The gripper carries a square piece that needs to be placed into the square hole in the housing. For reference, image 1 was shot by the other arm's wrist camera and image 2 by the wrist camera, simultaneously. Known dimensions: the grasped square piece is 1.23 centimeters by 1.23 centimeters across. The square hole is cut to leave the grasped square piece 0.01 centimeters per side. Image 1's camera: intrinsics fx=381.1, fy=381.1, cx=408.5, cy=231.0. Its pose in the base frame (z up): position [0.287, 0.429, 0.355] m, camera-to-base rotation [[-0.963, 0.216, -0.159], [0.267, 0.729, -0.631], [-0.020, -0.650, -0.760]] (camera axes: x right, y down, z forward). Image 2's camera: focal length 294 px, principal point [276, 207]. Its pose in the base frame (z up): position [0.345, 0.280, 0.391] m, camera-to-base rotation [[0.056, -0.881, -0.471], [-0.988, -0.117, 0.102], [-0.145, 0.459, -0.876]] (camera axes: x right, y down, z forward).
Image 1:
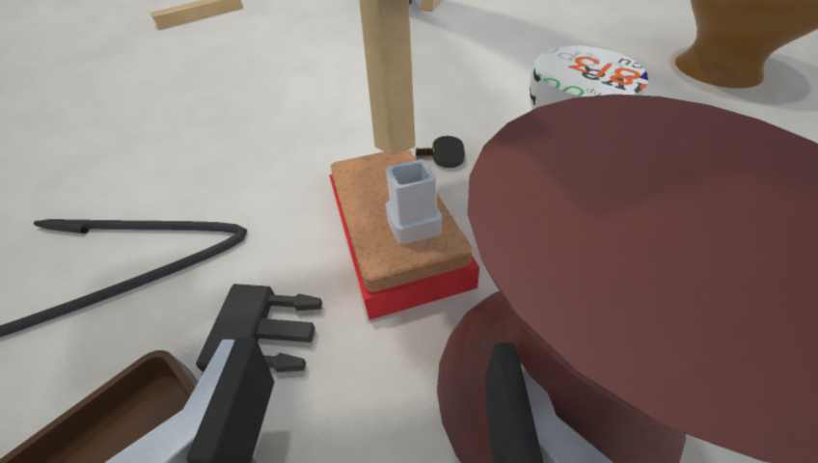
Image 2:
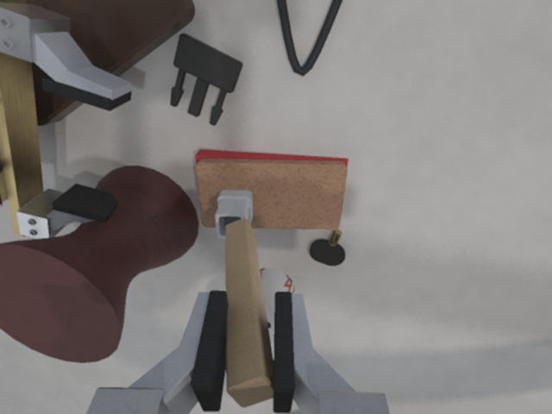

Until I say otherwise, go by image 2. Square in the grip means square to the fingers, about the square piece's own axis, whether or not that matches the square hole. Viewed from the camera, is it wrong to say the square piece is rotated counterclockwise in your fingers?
No

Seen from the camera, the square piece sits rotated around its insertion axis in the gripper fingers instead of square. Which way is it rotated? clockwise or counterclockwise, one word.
counterclockwise

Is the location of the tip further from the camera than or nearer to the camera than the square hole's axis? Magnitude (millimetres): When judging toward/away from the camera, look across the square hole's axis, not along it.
5 mm nearer

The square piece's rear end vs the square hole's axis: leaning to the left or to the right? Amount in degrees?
9.4° right

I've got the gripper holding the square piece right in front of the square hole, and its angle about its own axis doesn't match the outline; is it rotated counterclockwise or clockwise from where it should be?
It's rotated 20.7° counterclockwise from where it should be.

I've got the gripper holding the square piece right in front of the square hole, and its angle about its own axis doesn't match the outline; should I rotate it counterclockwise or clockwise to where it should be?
Rotate it 20.7° clockwise.

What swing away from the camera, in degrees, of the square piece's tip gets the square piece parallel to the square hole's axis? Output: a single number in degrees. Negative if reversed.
1.0
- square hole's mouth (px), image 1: [410, 173]
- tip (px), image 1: [395, 147]
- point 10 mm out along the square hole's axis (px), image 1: [408, 150]
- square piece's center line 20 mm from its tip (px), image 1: [390, 92]
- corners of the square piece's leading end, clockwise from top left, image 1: [374, 147], [398, 140], [415, 147], [391, 154]
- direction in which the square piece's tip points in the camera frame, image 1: [0.05, 0.84, 0.53]
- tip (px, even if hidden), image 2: [240, 229]
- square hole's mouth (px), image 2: [230, 226]
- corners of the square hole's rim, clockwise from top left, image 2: [218, 216], [241, 216], [242, 236], [220, 236]
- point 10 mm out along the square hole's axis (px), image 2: [227, 236]
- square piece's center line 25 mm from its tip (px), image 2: [242, 262]
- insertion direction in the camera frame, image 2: [0.00, -0.47, 0.88]
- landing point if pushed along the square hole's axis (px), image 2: [241, 221]
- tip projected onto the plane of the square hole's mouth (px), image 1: [396, 166]

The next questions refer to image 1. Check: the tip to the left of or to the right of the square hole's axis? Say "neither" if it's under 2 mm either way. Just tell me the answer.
left

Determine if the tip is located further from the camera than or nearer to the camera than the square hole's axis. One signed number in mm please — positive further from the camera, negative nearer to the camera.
5
